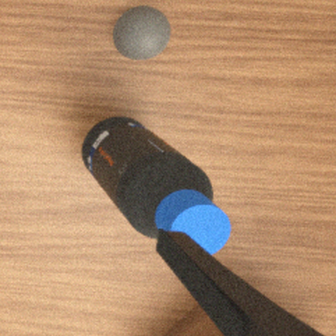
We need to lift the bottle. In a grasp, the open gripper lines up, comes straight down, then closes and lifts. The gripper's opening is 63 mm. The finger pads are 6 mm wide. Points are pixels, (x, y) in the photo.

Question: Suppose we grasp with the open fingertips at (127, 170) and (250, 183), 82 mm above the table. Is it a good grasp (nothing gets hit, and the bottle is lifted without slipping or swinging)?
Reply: No
